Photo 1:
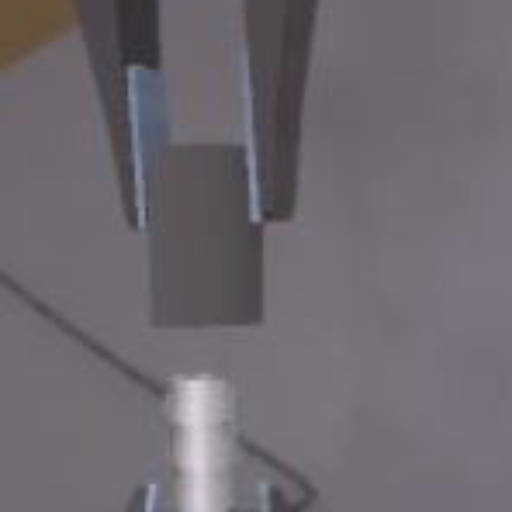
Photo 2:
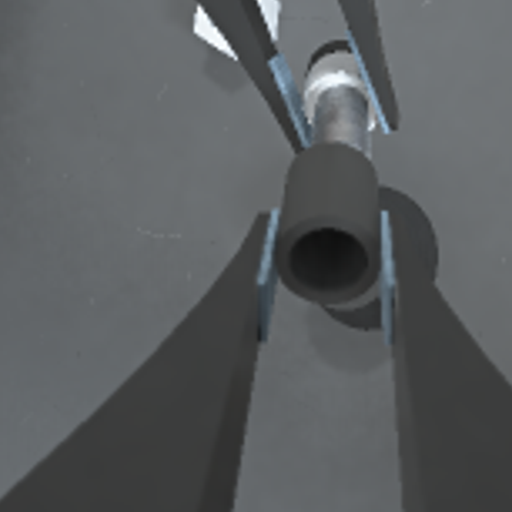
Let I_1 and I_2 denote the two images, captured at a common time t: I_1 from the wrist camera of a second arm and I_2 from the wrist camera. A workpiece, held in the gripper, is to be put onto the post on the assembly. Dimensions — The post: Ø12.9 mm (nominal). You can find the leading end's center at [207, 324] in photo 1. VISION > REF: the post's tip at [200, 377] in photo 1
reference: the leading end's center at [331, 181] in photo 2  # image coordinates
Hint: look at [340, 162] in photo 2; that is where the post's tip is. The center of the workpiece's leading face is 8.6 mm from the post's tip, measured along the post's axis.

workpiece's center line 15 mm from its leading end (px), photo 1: [205, 230]
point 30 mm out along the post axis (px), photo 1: [192, 190]
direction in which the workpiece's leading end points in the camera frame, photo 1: [0.02, 1.00, 0.09]
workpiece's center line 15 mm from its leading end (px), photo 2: [329, 223]
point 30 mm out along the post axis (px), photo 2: [339, 240]
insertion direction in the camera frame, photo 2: [0.01, -0.42, 0.91]
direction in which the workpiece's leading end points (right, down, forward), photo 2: [0.02, -0.44, 0.90]
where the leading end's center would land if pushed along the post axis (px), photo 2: [332, 162]
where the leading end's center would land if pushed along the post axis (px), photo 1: [209, 377]
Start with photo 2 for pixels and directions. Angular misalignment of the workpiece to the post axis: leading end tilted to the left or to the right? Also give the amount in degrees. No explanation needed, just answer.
0°
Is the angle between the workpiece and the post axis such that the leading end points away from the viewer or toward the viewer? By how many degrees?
toward, 2°
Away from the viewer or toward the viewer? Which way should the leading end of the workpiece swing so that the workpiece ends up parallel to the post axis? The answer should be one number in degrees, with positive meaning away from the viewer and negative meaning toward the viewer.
2
